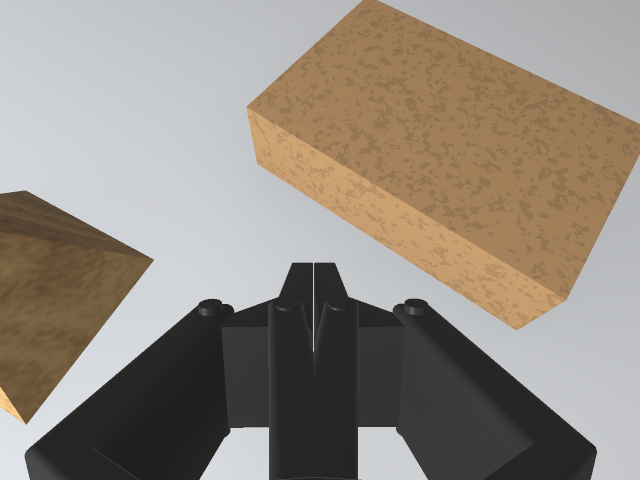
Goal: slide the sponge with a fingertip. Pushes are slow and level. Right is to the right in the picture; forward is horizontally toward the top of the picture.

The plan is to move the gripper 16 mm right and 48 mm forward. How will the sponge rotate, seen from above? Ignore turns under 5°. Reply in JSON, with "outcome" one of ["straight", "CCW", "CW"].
{"outcome": "CW"}

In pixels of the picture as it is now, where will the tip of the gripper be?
(362, 161)

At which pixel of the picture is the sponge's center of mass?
(435, 148)

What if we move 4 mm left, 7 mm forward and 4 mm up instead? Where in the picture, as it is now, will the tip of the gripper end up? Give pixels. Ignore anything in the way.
(297, 274)

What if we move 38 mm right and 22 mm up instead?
(475, 272)

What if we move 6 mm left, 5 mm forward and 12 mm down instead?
(293, 299)

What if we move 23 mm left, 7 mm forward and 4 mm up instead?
(232, 271)

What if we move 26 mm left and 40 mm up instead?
(178, 234)

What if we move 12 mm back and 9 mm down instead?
(312, 350)

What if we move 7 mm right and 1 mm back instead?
(340, 303)
